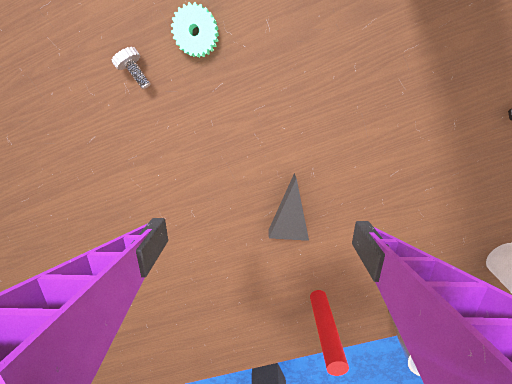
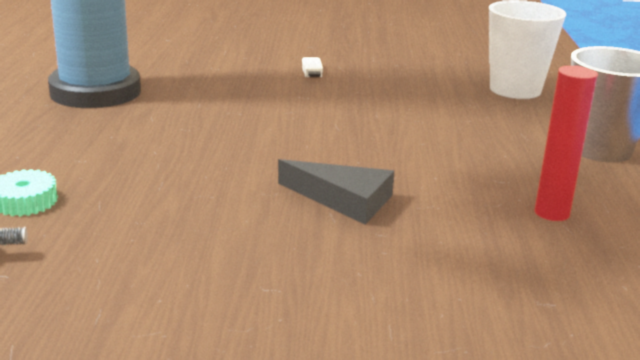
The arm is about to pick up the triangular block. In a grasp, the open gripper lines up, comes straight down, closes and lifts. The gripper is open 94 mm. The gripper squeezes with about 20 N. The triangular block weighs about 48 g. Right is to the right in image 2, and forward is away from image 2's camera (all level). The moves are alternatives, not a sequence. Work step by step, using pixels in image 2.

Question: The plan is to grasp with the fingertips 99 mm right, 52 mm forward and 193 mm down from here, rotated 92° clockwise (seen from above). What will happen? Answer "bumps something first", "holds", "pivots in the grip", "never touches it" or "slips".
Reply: Open fingertips: (288, 148) and (392, 172)
Their height above the table: 11 mm
Way in: clear.
Between the pads: nothing. They close 14 mm to the side of it.
Answer: never touches it

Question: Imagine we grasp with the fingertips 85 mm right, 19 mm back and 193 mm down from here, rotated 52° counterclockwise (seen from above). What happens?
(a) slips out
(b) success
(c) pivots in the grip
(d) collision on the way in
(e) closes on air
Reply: Open fingertips: (293, 173) and (354, 227)
Their height above the table: 11 mm
Way in: a finger hits the triangular block at (286, 159).
Answer: d

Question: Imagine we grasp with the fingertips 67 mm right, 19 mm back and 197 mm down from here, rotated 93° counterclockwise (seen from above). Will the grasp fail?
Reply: Open fingertips: (241, 191) and (357, 215)
Their height above the table: 7 mm
Way in: a finger hits the triangular block at (368, 198).
Answer: Yes.

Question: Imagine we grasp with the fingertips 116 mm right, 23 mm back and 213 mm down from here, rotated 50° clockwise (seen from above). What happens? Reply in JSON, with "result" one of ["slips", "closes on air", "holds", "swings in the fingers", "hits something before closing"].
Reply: Open fingertips: (303, 232) and (420, 219)
Their height above the table: -8 mm
Way in: a finger hits the table at (419, 206).
Answer: {"result": "hits something before closing"}
